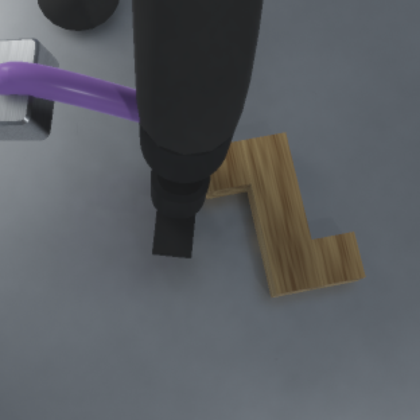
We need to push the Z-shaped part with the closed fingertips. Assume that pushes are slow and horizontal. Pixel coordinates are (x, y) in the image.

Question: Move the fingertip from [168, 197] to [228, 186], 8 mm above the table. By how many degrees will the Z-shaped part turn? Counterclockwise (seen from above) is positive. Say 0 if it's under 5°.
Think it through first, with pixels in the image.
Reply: In the image, it goes mostly right.
The center of mass is at [278, 214].
The push's line passes above the center of mass.
Pushing right, above the center of mass, turns it clockwise.
Answer: -11
